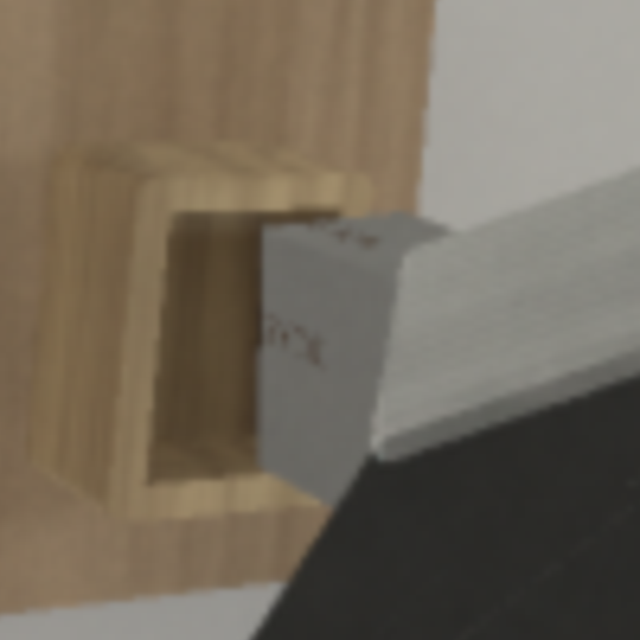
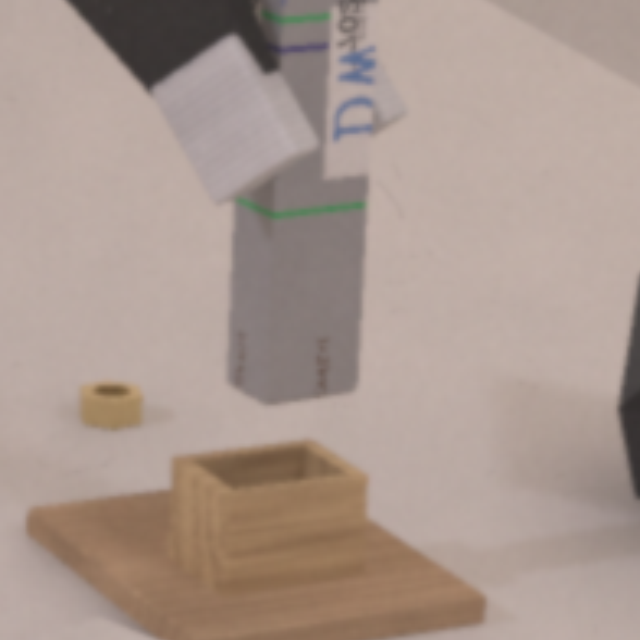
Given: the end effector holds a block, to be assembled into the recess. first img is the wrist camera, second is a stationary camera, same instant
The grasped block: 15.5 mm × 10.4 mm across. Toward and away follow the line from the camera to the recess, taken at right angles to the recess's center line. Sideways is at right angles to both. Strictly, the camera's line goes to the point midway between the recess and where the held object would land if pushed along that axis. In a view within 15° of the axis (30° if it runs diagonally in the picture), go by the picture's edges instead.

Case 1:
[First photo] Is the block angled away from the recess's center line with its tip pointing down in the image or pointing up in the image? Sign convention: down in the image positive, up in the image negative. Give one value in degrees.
0
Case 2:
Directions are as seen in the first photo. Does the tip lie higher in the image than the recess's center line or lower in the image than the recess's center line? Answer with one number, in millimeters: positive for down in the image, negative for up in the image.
-2.7
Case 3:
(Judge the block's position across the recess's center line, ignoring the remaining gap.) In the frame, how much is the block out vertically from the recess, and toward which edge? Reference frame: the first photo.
2.7 mm, toward the top edge
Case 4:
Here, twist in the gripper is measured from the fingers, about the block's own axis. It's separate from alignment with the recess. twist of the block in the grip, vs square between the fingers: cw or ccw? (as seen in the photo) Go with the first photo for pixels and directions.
cw
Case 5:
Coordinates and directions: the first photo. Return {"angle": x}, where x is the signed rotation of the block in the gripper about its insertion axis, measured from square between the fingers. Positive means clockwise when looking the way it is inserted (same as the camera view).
{"angle": 27}
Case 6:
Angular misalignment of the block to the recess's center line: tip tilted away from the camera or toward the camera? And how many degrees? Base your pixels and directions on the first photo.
0 degrees
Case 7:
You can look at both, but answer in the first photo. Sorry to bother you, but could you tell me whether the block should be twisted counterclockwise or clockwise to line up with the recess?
Clockwise
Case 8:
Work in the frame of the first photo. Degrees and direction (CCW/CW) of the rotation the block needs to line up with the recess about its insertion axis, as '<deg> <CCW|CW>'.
5 CW
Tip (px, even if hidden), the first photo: (326, 334)
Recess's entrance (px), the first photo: (246, 343)
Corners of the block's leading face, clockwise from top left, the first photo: (268, 236), (387, 222), (383, 429), (264, 450)
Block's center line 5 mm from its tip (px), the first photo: (363, 351)
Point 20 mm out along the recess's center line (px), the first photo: (388, 412)
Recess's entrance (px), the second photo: (269, 467)
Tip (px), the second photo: (292, 390)
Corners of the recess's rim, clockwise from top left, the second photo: (191, 460), (305, 445), (348, 474), (233, 489)
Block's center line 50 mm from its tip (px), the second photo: (308, 45)
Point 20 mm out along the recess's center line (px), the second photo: (275, 332)
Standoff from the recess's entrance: 11.1 mm
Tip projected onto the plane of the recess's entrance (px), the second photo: (288, 464)
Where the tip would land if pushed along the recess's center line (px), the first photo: (250, 300)
